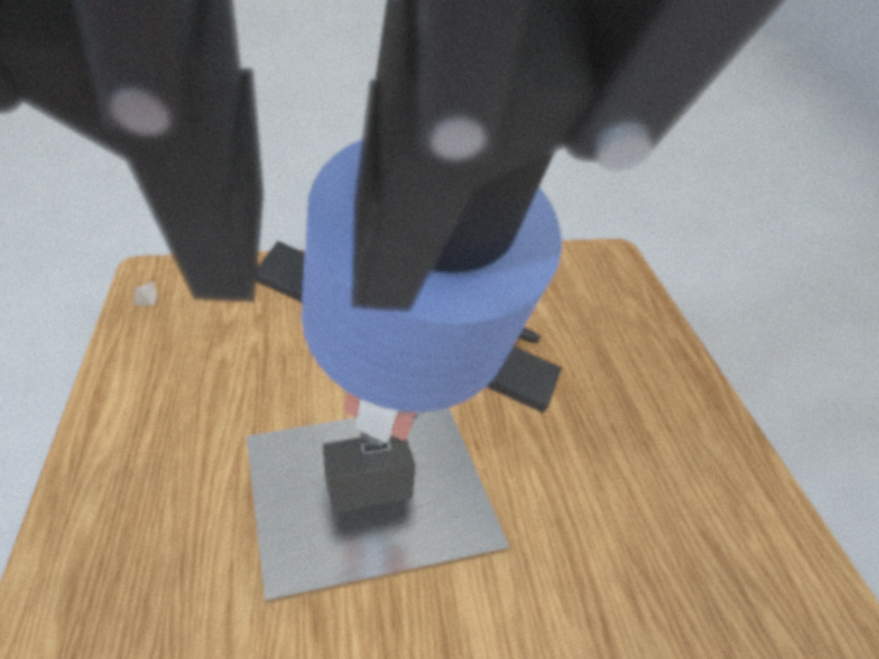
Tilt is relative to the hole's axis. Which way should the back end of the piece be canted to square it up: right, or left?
It should be canted left.
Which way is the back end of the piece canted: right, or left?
It's canted right.
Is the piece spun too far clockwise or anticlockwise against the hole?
clockwise
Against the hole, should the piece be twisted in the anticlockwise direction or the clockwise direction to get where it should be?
anticlockwise
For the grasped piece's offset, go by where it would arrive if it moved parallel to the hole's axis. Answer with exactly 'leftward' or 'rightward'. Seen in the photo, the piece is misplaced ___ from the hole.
leftward
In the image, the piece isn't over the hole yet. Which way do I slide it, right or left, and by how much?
Right, 1.7 mm
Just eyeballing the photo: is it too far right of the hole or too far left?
It's too far left.
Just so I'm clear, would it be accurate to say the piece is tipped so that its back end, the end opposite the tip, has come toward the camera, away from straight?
Yes
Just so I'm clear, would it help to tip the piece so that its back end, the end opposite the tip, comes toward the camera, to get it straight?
No
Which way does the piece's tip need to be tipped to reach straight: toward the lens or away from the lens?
Toward the lens, by 20.4°.
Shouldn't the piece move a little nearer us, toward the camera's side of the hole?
Yes
